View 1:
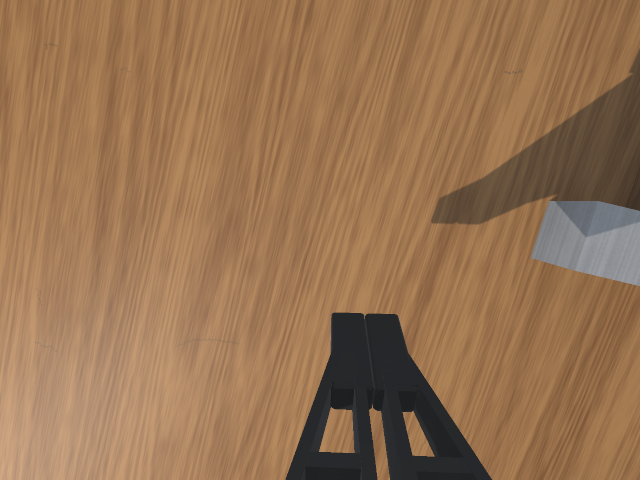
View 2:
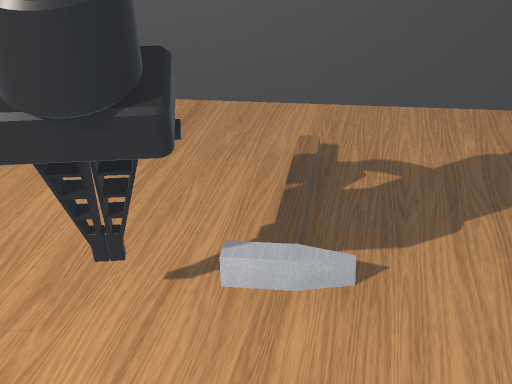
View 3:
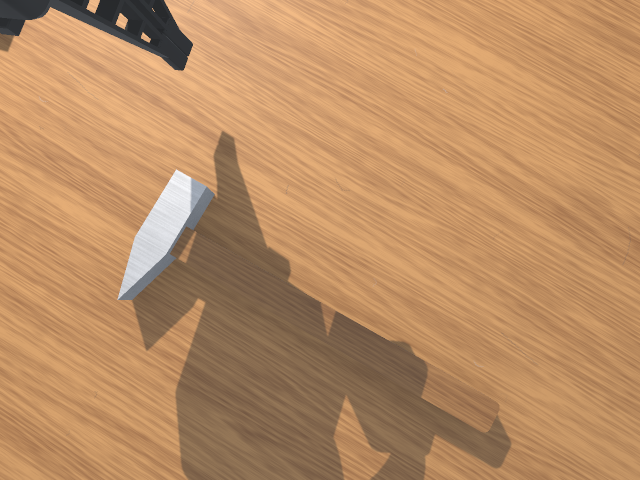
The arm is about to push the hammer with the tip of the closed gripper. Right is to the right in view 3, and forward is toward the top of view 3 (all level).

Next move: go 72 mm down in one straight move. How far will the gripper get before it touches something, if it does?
About 34 mm
